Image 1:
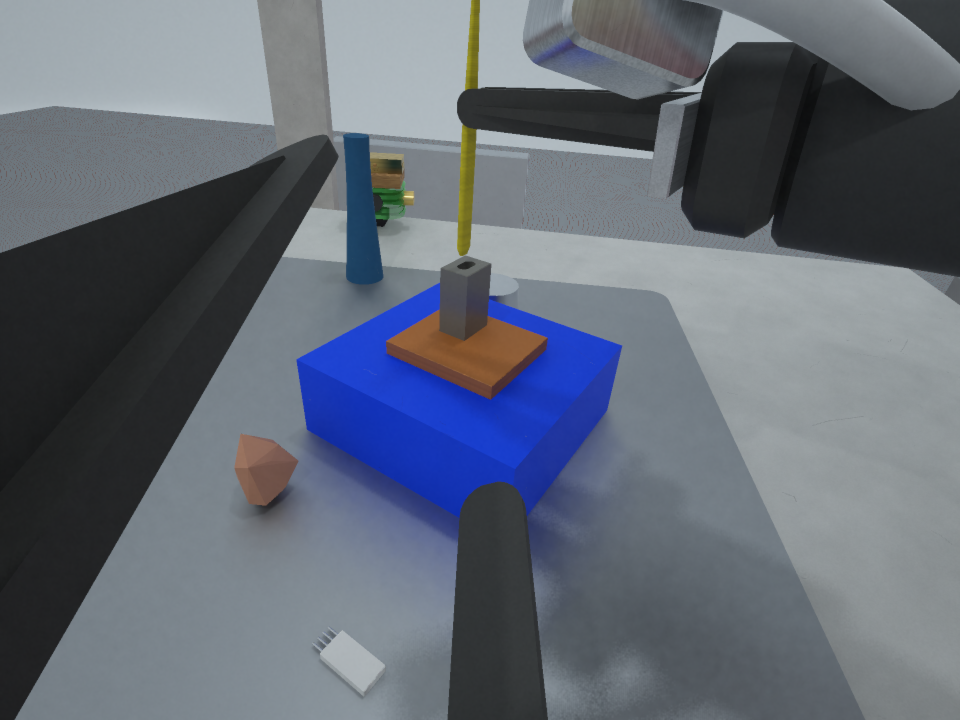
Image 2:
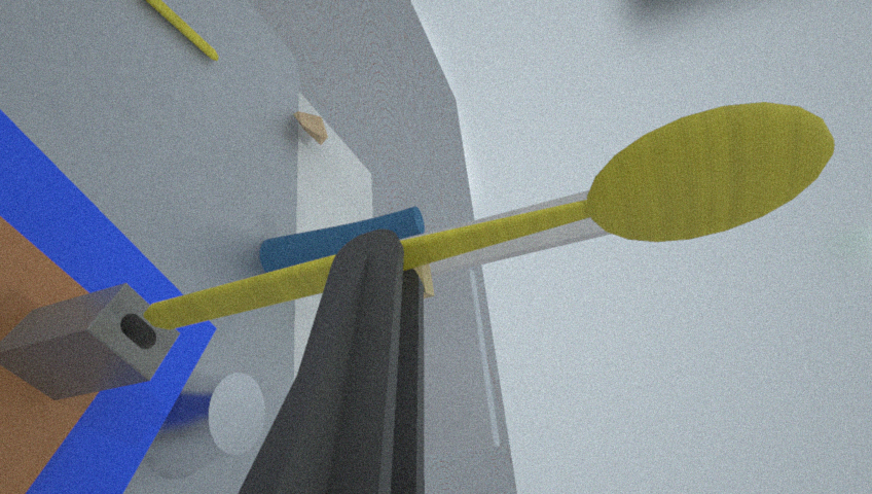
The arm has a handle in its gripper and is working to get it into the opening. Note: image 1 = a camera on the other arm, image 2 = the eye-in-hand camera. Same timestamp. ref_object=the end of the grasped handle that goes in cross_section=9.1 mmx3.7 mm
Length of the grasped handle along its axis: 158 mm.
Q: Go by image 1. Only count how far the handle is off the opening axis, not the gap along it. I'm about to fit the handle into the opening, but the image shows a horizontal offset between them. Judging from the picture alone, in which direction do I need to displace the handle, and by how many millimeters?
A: Right, 1.9 mm.

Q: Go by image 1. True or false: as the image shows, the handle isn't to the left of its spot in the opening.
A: False

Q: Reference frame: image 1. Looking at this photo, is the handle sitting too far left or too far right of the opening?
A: It's sitting too far left.

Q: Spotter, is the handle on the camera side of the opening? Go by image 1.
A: Yes

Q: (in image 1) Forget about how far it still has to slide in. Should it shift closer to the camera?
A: No
